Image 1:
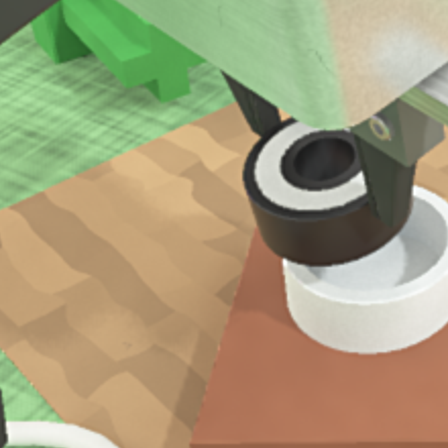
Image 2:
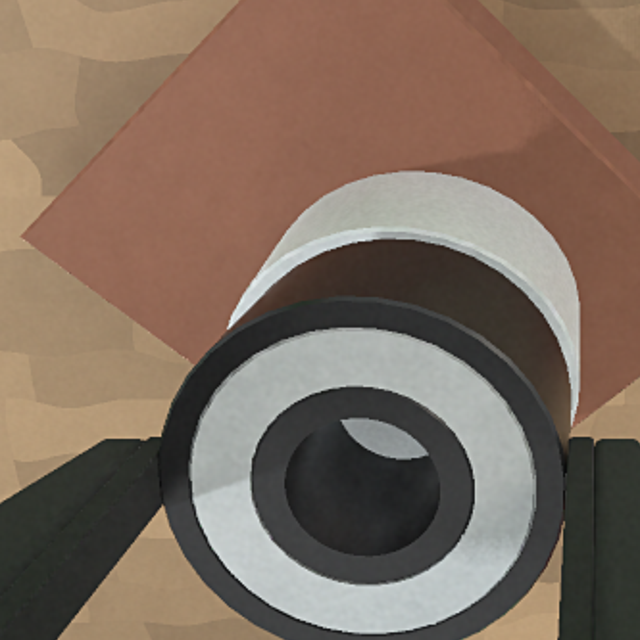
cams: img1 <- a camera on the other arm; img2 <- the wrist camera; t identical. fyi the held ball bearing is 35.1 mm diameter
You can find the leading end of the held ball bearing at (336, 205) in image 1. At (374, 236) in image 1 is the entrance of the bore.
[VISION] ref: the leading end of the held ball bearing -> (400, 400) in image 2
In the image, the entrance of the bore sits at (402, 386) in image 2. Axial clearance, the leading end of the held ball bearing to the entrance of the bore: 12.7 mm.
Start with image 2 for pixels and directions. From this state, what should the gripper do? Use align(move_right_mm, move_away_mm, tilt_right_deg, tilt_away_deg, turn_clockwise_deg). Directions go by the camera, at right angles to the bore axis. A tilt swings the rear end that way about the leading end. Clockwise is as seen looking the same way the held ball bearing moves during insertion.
align(-0.3, 8.5, 4, 9, 0)
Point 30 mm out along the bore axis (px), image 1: (368, 133)
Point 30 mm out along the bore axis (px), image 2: (335, 603)
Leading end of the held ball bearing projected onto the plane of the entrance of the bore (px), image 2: (422, 330)
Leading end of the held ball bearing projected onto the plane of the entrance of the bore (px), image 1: (339, 247)

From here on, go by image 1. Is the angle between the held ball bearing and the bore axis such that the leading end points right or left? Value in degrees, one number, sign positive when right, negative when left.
7

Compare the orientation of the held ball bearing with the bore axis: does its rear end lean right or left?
Left
